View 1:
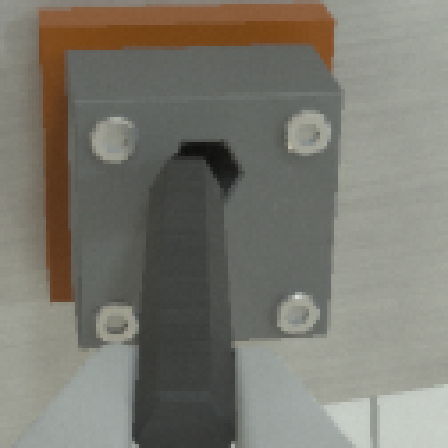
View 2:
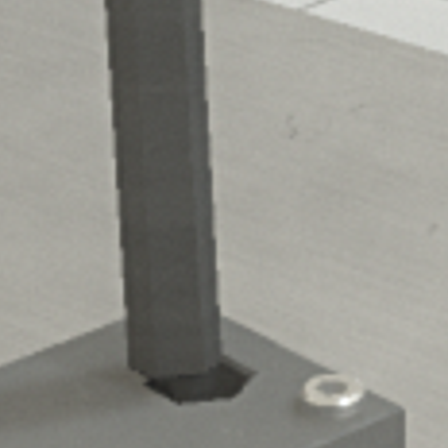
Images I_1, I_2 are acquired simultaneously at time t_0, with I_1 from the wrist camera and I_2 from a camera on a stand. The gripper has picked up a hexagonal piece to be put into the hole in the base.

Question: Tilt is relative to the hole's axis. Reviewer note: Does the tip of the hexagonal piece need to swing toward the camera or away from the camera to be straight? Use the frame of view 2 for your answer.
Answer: The tip needs to swing 9° away from the camera.
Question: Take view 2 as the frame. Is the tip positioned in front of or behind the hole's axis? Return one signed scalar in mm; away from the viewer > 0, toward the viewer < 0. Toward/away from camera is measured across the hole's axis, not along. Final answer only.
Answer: +1.2
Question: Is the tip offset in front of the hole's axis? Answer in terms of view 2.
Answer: No
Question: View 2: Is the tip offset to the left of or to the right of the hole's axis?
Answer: Left
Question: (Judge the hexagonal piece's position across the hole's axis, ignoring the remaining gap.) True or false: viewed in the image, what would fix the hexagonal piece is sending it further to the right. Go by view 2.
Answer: True
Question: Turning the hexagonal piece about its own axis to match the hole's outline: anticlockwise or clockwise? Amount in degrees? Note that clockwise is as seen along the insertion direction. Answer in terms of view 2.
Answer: 0°
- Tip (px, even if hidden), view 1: (186, 187)
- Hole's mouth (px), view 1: (202, 175)
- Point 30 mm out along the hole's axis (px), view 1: (236, 269)
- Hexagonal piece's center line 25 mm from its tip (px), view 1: (185, 248)
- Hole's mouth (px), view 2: (200, 378)
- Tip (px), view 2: (175, 368)
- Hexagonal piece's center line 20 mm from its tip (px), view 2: (165, 194)
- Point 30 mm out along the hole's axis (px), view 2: (186, 128)
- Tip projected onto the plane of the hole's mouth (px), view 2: (176, 375)
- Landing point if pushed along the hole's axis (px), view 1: (185, 184)
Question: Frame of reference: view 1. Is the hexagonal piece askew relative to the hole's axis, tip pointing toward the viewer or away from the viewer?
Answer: Away
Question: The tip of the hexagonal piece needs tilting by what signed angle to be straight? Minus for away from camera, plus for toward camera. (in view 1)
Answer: +7°
